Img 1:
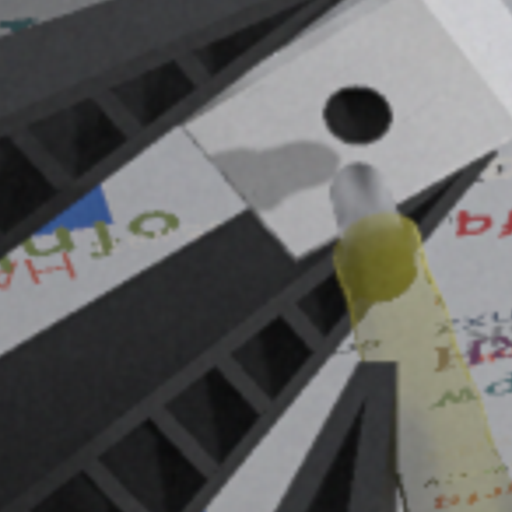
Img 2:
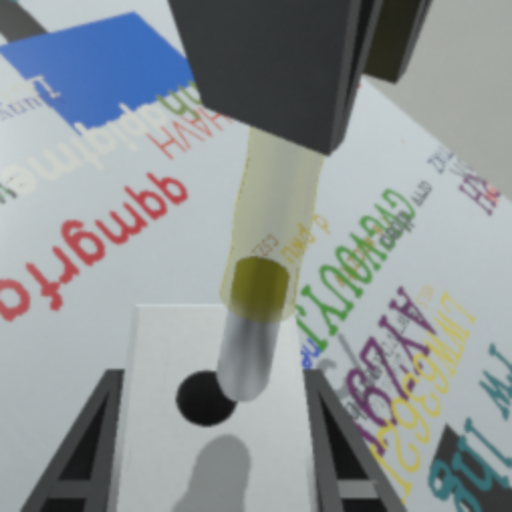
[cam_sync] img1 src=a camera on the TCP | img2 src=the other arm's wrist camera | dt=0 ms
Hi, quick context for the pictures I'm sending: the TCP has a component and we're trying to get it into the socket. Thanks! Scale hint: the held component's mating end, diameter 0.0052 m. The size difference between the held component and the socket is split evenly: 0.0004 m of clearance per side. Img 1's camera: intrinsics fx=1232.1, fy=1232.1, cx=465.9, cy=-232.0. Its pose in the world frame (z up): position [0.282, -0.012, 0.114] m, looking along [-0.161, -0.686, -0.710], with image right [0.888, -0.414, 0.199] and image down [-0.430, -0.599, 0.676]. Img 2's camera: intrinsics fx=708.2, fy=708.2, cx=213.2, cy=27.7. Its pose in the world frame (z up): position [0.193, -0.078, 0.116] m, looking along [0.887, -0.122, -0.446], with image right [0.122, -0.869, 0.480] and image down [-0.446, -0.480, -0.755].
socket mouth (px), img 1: (357, 115)
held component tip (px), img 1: (355, 180)
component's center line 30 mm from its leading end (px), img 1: (439, 442)
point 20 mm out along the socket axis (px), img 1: (329, 264)
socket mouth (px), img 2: (206, 397)
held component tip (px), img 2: (240, 388)
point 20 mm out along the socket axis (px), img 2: (205, 252)
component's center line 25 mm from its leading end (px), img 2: (285, 151)
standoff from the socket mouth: 4.3 mm
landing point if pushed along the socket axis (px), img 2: (239, 416)
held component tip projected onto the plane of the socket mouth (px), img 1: (360, 152)
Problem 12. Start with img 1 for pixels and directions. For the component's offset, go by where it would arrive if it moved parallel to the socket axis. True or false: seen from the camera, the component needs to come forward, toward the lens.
True
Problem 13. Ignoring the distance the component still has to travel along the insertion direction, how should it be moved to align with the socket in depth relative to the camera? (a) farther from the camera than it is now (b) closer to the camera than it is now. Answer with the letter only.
b
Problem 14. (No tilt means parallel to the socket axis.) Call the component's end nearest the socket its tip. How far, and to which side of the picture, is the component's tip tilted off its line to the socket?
17° to the left
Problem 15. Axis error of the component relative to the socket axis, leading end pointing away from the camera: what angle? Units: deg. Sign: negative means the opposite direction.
4
